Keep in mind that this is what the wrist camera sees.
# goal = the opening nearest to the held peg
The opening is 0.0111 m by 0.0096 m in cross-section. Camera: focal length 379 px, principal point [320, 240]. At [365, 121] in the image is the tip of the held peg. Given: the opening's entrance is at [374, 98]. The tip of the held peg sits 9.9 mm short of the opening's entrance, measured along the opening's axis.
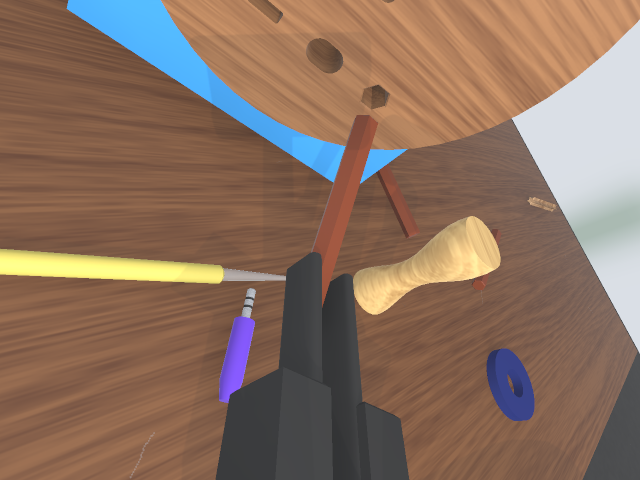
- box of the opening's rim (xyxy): [361, 86, 388, 110]
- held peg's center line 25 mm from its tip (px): [347, 178]
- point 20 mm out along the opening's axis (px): [373, 131]
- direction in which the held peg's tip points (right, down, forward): [0.30, -0.92, 0.27]
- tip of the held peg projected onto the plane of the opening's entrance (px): [366, 105]
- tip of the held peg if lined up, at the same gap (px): [373, 114]
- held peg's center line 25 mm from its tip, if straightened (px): [363, 167]
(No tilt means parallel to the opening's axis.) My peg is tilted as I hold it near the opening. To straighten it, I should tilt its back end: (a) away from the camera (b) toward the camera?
b
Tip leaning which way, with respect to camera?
Toward the camera.
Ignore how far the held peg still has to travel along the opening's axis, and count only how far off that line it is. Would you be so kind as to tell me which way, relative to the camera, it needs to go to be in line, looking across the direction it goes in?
Toward the camera
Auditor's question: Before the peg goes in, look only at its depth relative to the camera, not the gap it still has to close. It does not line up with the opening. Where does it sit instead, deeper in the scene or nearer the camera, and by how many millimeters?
Deeper in the scene, 3.3 mm
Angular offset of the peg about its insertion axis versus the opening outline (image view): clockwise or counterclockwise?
clockwise
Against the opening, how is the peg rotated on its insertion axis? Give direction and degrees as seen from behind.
Clockwise 6°
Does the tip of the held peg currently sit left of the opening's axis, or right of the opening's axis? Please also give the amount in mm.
2.9 mm left
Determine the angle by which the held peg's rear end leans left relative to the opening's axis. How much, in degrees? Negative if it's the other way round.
12
